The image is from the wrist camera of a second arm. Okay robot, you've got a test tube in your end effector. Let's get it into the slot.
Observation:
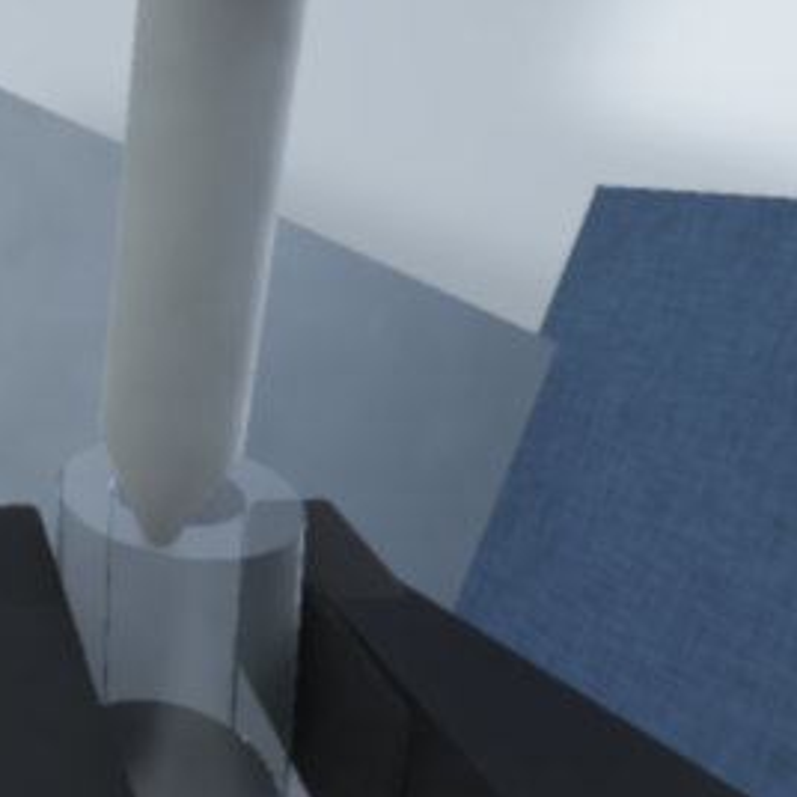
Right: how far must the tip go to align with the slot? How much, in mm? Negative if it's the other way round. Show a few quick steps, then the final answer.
Tip at (158, 535), slot at (177, 491)
Gap along the axis ≈ 0.4 mm
Pushed straight in, it lands at (158, 540)
Its miss has a component of 17.1 px left
Scale that way ≈ 13.05 px/mm
Offset = 17.1 / 13.05 = 1.3 mm
Answer: +1.3
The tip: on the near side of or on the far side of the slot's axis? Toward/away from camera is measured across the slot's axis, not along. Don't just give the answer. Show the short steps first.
Tip at (158, 535), slot at (177, 491)
Gap along the axis ≈ 0.4 mm
Pushed straight in, it lands at (158, 540)
Its miss has a component of 51.5 px to the near side
Scale that way ≈ 6.37 px/mm
Offset = 51.5 / 6.37 = 8.1 mm
Answer: near side
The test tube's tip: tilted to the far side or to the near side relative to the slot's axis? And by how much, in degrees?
10° to the far side
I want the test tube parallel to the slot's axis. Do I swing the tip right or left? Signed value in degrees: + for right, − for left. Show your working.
Tip at (158, 535)
30 mm back along its center line: (201, 164)
If it were straight, that would be at (173, 145)
The difference has a component of 28.5 px right
At about 15.06 px/mm, that's 28.5 / 15.06 = 1.9 mm
Its tail end leans asin(1.9 / 30) = 4° that way, so its tip points left
Answer: +4
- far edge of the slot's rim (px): (177, 461)
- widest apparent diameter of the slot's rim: 137 px
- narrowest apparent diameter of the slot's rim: 63 px
